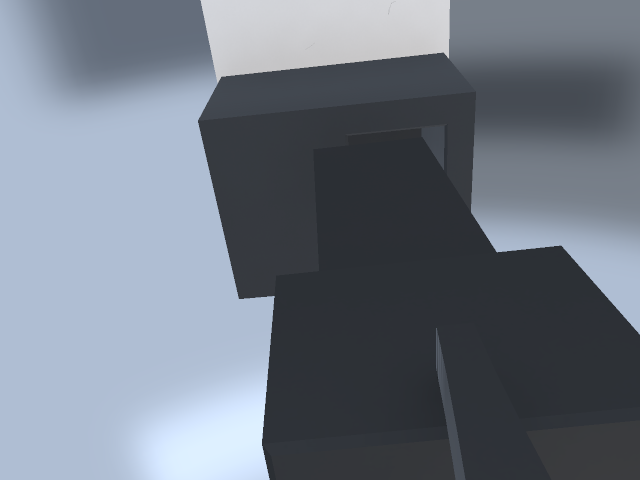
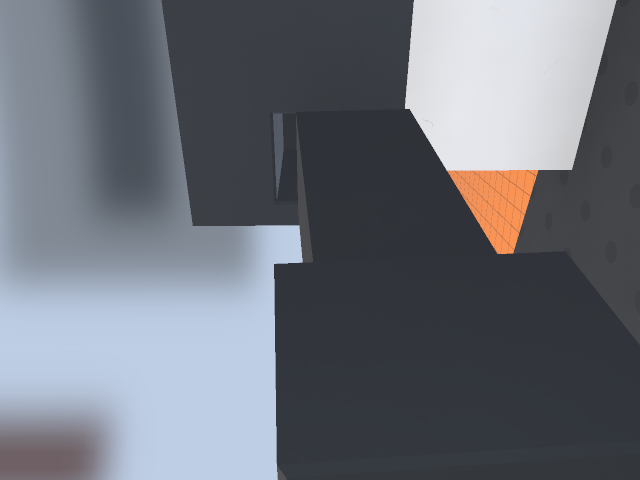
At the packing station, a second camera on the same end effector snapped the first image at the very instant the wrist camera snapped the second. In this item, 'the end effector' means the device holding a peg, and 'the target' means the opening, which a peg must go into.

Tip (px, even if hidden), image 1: (370, 192)
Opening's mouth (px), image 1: (397, 175)
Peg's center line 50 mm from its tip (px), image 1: (391, 265)
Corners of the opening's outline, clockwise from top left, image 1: (347, 136), (445, 126), (443, 211), (354, 220)
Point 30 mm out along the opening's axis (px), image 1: (408, 212)
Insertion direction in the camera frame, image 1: [-0.01, -0.53, 0.85]
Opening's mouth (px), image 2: (322, 160)
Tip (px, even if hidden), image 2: (350, 161)
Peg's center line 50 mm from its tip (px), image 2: (374, 244)
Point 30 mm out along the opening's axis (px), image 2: (322, 195)
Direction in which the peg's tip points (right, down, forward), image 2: [-0.08, -0.55, 0.83]
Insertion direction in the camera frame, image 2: [-0.01, -0.53, 0.85]
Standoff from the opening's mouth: 30.2 mm
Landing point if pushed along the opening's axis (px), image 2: (346, 129)
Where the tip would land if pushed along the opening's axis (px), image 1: (364, 157)
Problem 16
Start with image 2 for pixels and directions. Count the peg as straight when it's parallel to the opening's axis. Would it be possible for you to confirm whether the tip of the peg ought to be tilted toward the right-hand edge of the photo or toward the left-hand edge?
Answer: It ought to be tilted toward the right-hand edge.
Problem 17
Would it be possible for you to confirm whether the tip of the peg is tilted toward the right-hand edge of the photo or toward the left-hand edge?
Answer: It is tilted toward the left-hand edge.
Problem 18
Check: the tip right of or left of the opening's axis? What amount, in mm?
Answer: Right, 10.3 mm
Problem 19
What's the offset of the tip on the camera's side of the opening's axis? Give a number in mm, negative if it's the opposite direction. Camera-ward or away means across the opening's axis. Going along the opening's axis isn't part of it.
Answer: +11.9
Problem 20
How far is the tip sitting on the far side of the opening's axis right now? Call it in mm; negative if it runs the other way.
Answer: -11.9
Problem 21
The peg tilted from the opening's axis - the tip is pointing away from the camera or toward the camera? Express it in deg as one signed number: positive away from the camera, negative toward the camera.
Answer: -2.0
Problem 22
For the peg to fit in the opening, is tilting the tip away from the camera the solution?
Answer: Yes
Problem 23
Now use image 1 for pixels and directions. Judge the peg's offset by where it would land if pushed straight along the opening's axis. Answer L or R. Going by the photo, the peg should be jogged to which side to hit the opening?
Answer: R
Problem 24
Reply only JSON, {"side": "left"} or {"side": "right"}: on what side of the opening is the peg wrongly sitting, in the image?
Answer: {"side": "left"}
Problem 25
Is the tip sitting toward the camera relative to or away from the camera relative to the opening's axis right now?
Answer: Toward
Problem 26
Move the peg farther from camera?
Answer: Yes
